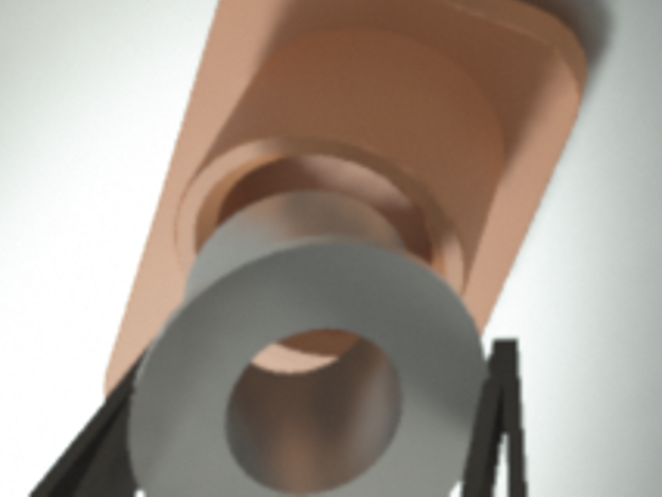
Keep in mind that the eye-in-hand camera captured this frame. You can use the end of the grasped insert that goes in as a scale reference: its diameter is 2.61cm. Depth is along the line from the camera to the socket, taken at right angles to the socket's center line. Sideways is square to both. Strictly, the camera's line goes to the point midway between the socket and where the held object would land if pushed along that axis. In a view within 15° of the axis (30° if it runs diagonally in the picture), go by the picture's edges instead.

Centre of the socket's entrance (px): (319, 257)
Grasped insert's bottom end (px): (299, 299)
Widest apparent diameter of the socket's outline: 223 px
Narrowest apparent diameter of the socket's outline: 172 px
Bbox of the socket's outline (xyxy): [210, 165, 428, 345]
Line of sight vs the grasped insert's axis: 25°
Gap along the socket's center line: 7.3 mm
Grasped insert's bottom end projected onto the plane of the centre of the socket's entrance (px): (319, 256)
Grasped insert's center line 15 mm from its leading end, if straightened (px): (255, 397)
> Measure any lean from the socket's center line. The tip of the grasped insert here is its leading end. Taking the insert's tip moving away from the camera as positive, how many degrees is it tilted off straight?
23°
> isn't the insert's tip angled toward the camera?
no
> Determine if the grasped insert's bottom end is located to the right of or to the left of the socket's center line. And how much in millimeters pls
0.0 mm
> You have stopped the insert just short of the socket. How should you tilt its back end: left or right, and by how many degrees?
Left, 14°
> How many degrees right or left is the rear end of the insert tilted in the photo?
14° right.
